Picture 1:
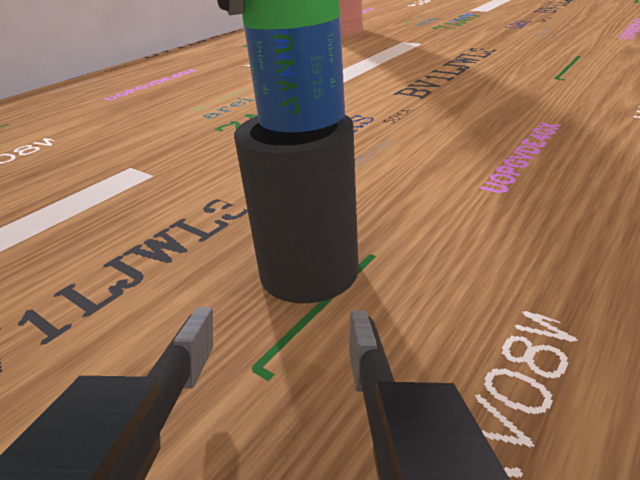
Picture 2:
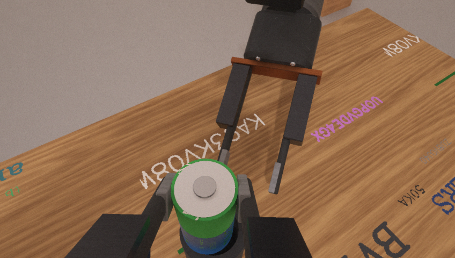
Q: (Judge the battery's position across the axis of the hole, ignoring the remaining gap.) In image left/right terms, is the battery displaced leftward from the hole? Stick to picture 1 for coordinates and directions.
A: No
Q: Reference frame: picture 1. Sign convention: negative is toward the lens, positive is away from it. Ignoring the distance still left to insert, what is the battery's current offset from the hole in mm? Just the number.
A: 1.4
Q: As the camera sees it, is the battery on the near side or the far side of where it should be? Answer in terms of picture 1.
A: the far side
